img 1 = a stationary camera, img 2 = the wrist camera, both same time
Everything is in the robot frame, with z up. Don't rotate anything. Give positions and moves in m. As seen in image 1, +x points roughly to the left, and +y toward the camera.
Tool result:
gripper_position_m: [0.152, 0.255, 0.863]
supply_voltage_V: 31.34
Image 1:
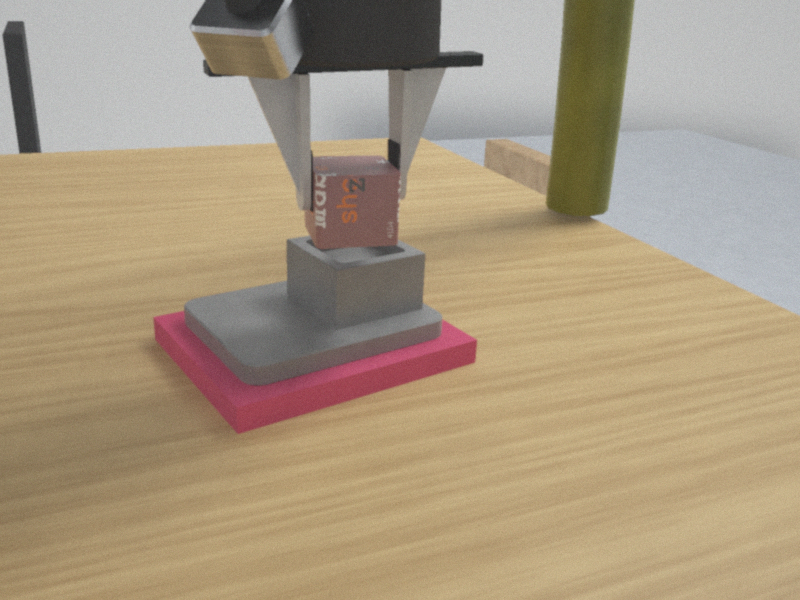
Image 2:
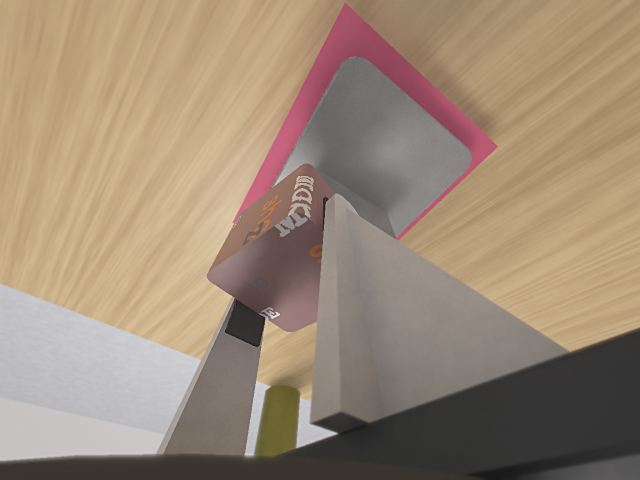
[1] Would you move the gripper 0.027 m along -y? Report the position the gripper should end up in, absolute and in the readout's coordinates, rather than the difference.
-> [0.152, 0.228, 0.863]
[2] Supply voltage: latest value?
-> 31.34 V
